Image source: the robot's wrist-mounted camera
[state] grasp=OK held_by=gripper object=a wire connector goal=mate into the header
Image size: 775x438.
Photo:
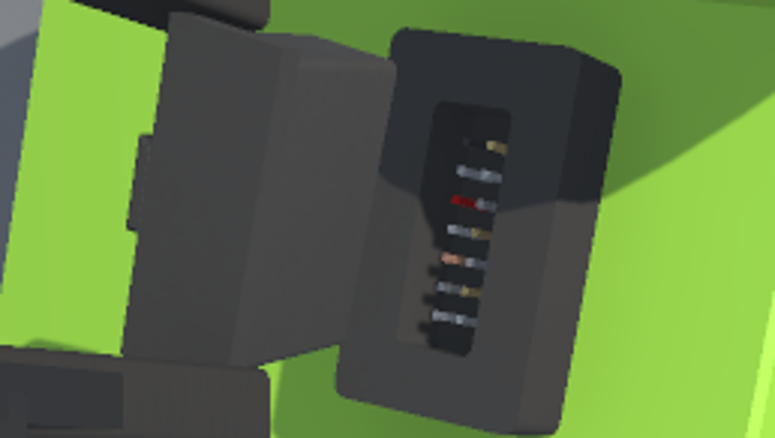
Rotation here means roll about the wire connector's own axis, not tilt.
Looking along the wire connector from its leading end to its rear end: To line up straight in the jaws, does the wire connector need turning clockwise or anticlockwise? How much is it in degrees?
Clockwise, 20°

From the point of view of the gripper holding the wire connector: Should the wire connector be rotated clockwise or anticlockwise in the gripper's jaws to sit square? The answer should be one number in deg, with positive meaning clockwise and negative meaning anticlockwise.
-20

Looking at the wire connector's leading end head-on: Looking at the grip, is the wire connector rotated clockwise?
No

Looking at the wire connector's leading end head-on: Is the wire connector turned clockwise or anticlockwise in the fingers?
Anticlockwise
